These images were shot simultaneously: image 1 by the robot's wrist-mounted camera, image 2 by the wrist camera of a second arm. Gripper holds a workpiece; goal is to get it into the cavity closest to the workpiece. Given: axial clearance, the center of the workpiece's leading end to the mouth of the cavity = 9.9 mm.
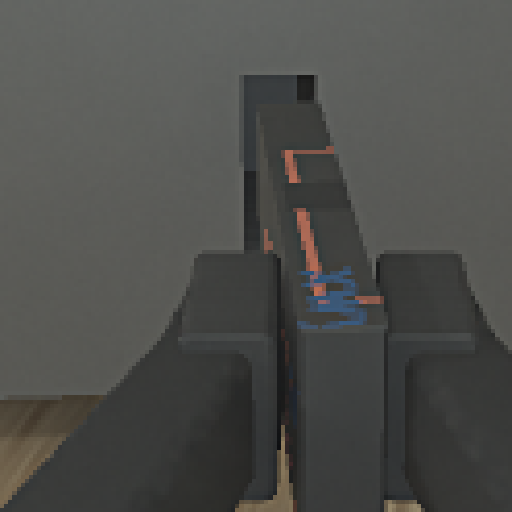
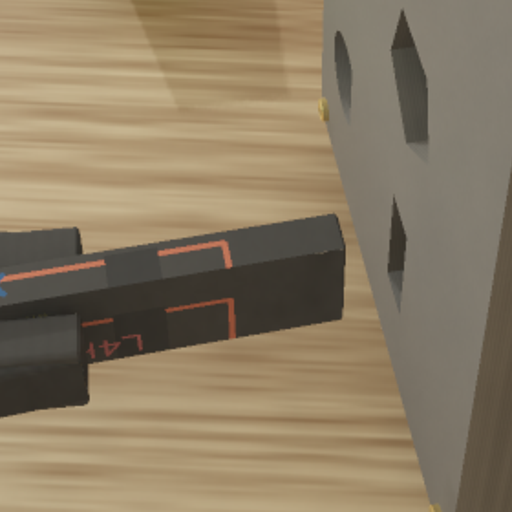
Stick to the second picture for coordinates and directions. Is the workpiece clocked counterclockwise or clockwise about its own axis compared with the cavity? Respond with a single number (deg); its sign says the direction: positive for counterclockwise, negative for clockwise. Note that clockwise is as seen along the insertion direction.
0
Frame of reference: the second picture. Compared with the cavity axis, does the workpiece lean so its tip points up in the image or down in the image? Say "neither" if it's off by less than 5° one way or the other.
neither
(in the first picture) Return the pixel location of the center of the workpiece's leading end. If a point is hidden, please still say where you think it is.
[289, 187]
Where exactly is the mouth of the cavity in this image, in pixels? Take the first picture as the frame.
[279, 164]
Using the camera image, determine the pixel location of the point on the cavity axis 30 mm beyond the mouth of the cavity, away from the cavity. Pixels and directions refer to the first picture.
[296, 249]
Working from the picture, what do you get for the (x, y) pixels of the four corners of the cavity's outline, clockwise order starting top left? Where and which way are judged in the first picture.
[240, 75], [315, 74], [316, 249], [244, 251]
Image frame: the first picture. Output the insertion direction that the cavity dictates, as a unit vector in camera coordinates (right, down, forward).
[-0.09, -0.37, 0.92]
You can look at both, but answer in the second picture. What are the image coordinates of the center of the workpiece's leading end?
[340, 267]
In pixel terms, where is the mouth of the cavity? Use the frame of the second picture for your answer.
[396, 255]
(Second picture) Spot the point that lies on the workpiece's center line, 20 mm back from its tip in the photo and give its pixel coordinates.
[222, 287]
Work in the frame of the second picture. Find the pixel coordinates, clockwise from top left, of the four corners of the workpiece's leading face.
[337, 216], [345, 247], [342, 315], [335, 285]
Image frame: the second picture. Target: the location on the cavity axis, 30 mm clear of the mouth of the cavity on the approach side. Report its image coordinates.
[220, 285]
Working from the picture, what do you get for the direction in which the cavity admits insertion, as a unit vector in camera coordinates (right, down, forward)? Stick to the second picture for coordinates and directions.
[0.97, -0.14, 0.18]
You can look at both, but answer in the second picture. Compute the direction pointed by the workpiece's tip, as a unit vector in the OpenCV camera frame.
[0.97, -0.14, 0.18]
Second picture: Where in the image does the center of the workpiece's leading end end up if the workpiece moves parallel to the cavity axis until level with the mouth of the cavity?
[397, 257]
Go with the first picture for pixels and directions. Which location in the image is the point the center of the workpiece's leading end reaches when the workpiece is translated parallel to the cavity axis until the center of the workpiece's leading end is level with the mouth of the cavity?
[283, 162]
